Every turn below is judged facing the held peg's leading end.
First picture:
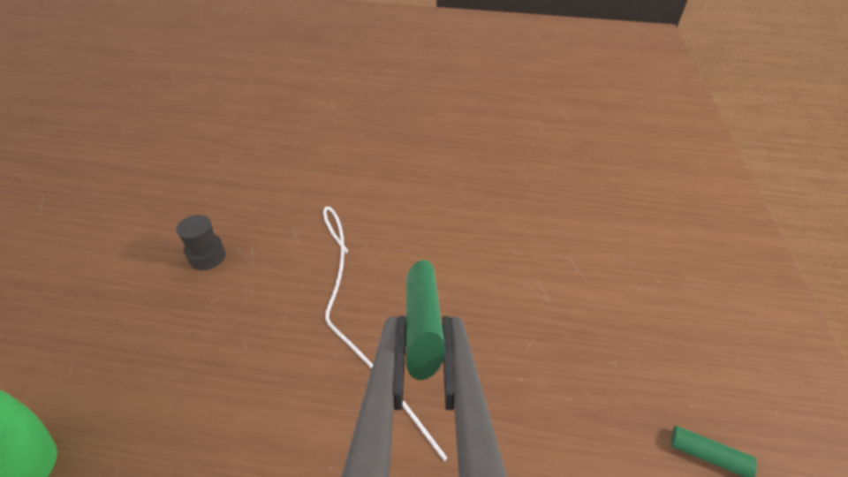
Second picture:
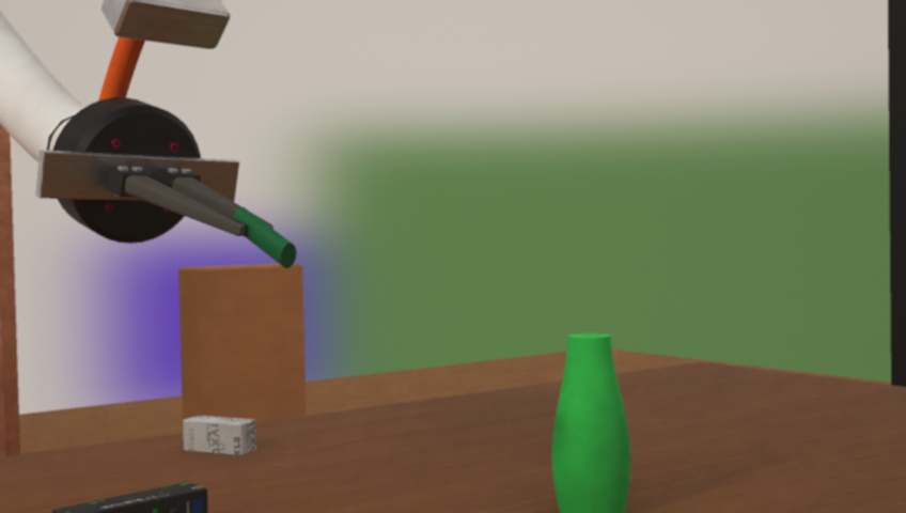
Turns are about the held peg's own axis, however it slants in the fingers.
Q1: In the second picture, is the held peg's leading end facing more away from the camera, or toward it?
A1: Toward
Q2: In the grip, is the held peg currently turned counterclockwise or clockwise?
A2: Counterclockwise
